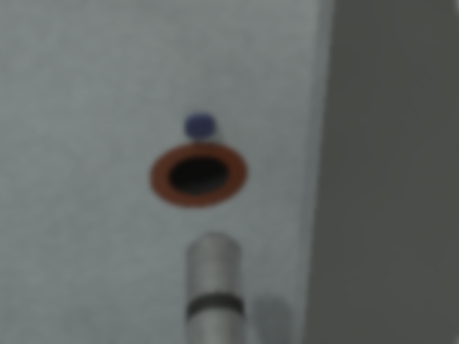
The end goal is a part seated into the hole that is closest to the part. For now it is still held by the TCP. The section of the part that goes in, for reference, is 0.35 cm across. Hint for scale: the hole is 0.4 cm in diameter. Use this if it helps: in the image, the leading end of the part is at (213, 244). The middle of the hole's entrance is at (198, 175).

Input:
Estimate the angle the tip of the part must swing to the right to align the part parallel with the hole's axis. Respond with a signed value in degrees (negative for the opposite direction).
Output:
-1
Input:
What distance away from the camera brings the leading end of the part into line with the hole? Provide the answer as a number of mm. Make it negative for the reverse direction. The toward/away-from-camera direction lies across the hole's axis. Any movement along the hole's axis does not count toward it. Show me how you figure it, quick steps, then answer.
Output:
Tip at (213, 244), hole at (198, 175)
Gap along the axis ≈ 2.6 mm
Pushed straight in, it lands at (211, 207)
Its miss has a component of 33.2 px further from the camera
Scale that way ≈ 10.17 px/mm
Offset = 33.2 / 10.17 = 3.3 mm
=> -3.3
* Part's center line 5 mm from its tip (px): (215, 323)
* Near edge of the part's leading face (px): (212, 232)
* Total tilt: 1°
